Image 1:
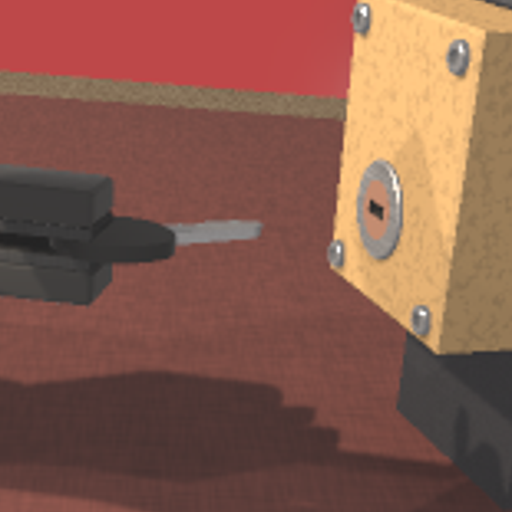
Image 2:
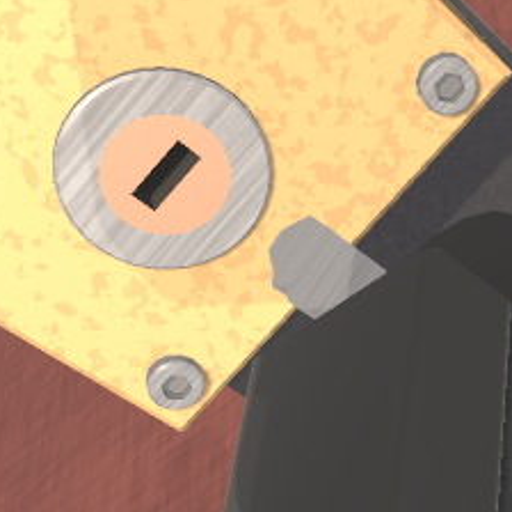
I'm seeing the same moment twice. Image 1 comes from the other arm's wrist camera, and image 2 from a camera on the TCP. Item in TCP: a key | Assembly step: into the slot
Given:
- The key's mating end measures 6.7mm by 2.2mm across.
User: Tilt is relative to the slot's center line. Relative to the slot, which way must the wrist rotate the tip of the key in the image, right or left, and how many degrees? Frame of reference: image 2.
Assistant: Right, 10.2 degrees

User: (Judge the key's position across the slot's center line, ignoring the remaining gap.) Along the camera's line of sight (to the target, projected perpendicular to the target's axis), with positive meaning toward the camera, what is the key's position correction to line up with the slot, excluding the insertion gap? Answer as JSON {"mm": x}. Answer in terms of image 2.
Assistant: {"mm": -4.5}

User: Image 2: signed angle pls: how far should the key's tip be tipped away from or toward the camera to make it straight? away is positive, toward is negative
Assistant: -8.1°

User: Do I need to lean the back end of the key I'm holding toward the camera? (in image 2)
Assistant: No.

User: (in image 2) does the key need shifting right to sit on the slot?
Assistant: no

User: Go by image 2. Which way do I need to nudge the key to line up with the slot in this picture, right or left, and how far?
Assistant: Left, 7.9 mm

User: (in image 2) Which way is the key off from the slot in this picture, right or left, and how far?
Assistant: Right, 7.9 mm
